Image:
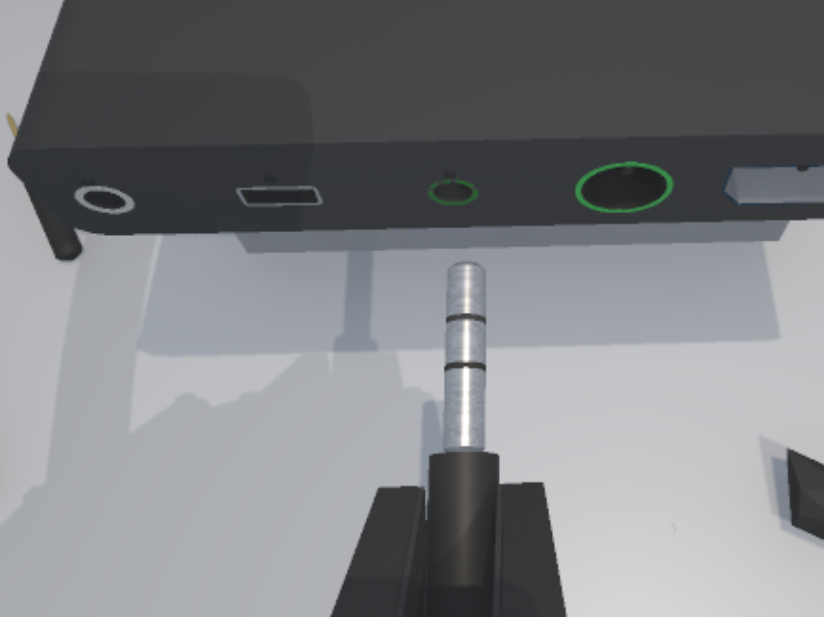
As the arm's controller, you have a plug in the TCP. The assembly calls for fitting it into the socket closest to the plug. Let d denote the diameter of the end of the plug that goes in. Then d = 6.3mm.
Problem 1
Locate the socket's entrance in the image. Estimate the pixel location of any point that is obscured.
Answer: (453, 192)

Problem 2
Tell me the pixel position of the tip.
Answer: (466, 265)

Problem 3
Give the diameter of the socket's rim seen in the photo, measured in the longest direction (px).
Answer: 39

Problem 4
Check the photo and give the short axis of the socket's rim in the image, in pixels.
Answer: 20

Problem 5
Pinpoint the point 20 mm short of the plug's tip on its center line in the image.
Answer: (464, 388)

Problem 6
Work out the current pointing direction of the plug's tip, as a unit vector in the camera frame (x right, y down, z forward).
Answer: [-0.03, -0.91, 0.41]

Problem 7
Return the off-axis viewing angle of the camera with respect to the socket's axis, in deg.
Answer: 59

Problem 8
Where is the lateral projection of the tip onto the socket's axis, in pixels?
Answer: (450, 267)

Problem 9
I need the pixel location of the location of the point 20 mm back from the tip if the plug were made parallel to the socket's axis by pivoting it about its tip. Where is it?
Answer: (464, 384)

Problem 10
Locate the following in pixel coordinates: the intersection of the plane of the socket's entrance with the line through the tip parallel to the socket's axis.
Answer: (468, 190)

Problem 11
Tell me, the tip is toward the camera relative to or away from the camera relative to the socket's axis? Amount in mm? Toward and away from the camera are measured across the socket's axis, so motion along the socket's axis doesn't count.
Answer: 0.8 mm toward

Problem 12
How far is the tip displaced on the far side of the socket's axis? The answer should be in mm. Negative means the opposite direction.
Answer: -0.8

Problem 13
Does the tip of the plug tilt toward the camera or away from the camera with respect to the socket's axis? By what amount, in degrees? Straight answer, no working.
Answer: 6° toward

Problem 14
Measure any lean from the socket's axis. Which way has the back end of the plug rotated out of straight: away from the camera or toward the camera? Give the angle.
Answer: Away from the camera, 6°
